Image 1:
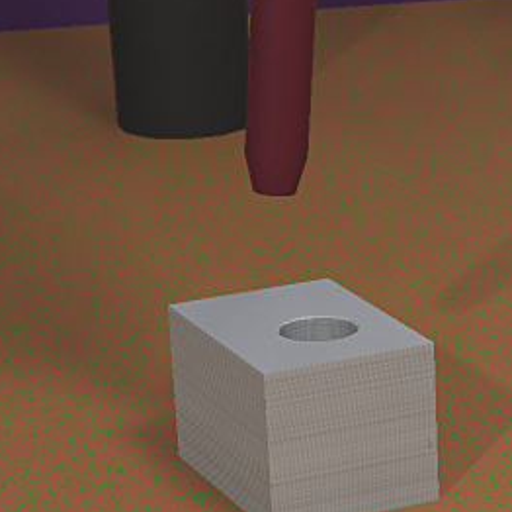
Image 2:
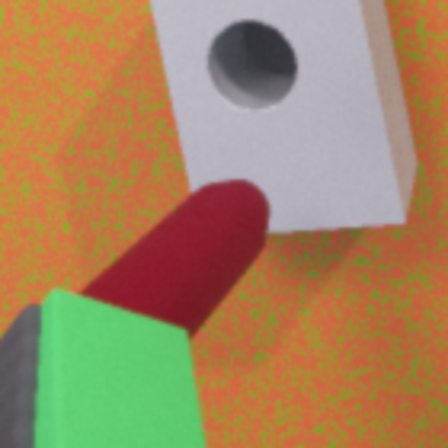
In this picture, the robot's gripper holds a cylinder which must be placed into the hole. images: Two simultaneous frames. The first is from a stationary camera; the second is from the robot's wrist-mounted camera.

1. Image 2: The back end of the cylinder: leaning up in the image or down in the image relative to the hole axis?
down
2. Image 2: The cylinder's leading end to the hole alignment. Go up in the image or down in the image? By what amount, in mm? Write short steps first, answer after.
Tip at [242, 206], hole at [251, 66]
Gap along the axis ≈ 25.9 mm
Pushed straight in, it lands at [275, 158]
Its miss has a component of 89.9 px down in the image
Scale that way ≈ 5.22 px/mm
Offset = 89.9 / 5.22 = 17.2 mm
Answer: up, 17.2 mm
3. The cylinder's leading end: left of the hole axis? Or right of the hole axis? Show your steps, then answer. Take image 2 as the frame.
Tip at [242, 206], hole at [251, 66]
Gap along the axis ≈ 25.9 mm
Pushed straight in, it lands at [275, 158]
Its miss has a component of 26.2 px right
Scale that way ≈ 5.34 px/mm
Offset = 26.2 / 5.34 = 4.9 mm
Answer: right
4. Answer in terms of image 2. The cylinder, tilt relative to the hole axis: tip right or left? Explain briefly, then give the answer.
Tip at [242, 206]
30 mm back along its center line: [165, 286]
If it were straight, that would be at [188, 285]
The difference has a component of 24.3 px left
At about 7.39 px/mm, that's 24.3 / 7.39 = 3.3 mm
Its back end leans asin(3.3 / 30) = 6° that way, so its tip points right
Answer: right
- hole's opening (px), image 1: [318, 328]
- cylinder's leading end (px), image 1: [274, 191]
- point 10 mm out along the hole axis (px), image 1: [316, 283]
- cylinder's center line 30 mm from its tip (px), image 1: [281, 51]
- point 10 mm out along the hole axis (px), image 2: [238, 77]
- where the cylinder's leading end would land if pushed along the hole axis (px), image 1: [280, 306]
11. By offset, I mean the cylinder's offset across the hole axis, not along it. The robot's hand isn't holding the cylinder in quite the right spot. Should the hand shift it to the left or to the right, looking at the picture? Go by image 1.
It should shift it to the right.
